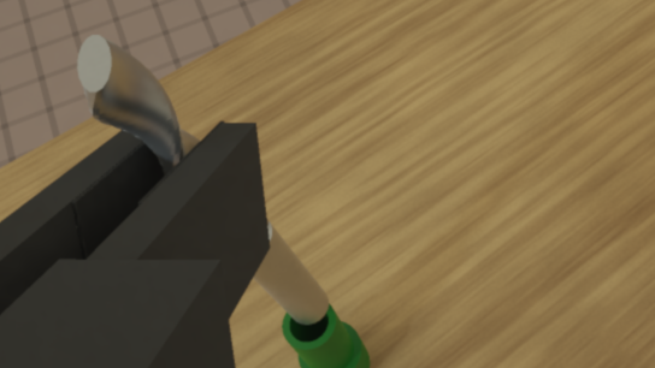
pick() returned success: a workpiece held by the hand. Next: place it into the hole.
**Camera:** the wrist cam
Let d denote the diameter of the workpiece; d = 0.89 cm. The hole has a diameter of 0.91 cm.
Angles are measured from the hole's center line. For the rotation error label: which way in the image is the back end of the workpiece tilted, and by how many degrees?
Left, 2.9°

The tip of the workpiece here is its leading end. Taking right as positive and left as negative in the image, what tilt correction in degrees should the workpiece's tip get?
-2.9°

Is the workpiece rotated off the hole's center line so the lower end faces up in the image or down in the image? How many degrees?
up, 0.7 deg

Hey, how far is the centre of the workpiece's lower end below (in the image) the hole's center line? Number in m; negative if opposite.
-0.0024

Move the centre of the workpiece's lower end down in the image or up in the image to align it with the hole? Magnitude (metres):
down, 0.0024 m
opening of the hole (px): (309,322)
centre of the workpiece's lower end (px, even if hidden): (310,306)
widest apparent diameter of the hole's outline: 42 px
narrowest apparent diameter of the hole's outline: 36 px
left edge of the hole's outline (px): (289,322)
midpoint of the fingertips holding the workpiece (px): (205,184)
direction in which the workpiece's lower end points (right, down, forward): [0.04, 0.52, 0.86]
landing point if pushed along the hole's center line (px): (314,312)
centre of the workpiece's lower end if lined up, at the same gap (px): (304,316)
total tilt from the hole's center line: 3.0 deg
